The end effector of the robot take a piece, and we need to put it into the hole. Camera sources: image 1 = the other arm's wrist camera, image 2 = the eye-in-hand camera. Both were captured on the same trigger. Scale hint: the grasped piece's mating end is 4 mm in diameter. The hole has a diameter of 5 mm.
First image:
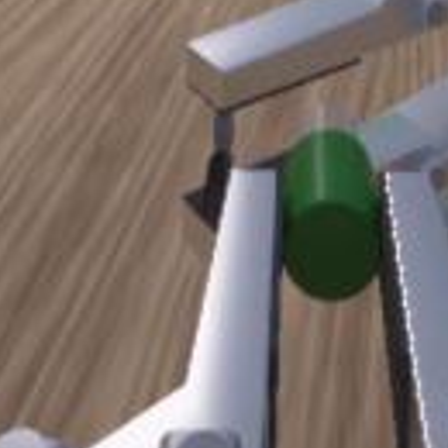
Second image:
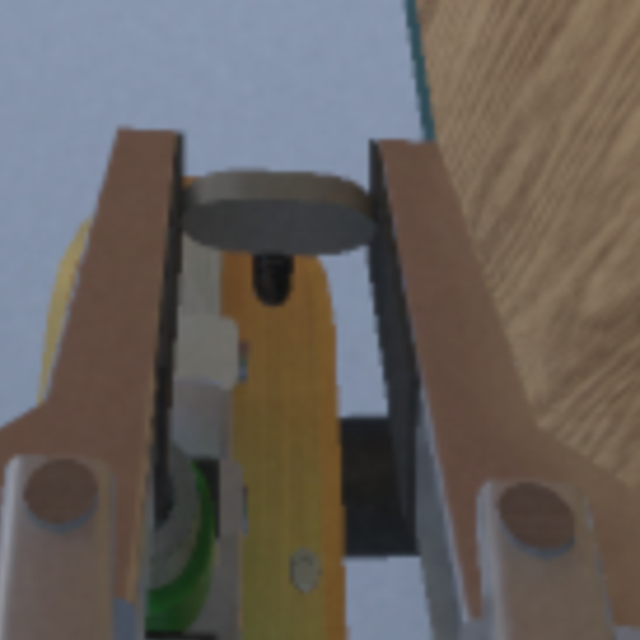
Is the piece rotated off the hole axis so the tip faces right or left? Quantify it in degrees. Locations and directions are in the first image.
0 deg
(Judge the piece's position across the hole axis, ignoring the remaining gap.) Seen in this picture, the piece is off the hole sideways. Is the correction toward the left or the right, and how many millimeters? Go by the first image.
Toward the right, 15.7 mm
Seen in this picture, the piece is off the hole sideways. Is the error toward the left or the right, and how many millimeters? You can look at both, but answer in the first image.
Toward the left, 15.7 mm
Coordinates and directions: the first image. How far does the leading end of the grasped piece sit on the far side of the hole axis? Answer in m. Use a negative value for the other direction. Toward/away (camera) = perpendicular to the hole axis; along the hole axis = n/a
0.0118
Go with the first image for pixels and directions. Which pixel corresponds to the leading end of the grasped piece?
(213, 209)
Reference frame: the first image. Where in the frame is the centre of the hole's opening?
(326, 135)
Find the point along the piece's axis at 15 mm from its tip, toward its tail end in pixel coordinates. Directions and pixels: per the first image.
(222, 148)
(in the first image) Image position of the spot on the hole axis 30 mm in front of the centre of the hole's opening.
(322, 37)
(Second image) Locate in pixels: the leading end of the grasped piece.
(271, 284)
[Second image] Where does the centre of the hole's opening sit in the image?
(147, 495)
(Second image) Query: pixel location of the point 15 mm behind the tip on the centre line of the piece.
(276, 223)
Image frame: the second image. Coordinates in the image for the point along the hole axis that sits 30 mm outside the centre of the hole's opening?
(136, 385)
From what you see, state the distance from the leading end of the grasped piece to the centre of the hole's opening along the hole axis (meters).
0.0009
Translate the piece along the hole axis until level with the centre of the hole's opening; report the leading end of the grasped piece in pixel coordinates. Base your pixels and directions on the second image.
(271, 287)
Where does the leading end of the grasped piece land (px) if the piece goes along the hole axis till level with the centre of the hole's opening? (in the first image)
(213, 213)
